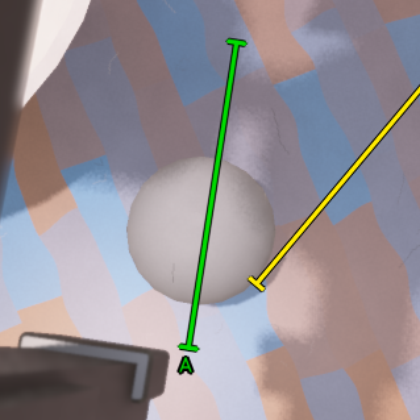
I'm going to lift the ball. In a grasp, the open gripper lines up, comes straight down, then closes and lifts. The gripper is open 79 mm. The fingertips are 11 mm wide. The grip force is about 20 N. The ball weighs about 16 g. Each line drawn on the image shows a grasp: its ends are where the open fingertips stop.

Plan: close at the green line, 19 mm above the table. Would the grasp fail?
No
